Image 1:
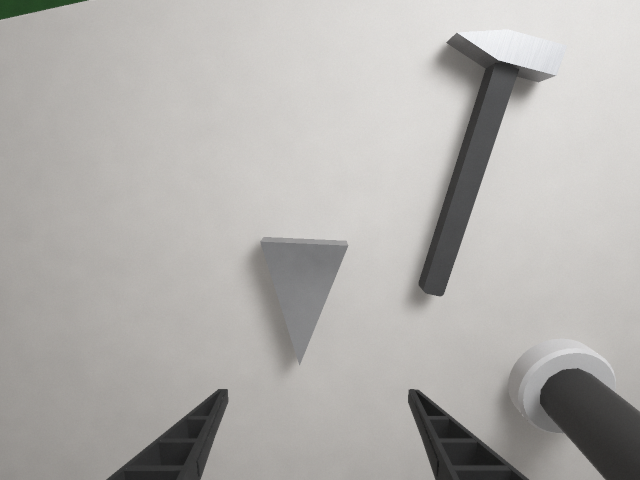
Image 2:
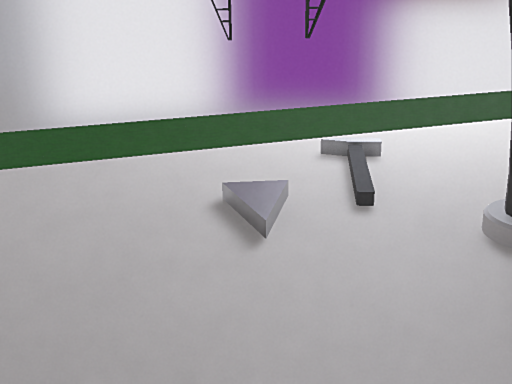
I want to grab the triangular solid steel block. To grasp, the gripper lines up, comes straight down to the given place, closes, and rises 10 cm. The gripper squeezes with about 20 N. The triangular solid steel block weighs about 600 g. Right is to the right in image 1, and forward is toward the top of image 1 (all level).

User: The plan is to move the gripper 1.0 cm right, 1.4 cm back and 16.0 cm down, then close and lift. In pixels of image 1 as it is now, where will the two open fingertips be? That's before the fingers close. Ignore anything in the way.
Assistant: (288, 286) and (370, 287)

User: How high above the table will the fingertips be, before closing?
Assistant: 1.2 cm

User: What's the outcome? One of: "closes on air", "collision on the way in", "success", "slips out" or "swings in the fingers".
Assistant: collision on the way in
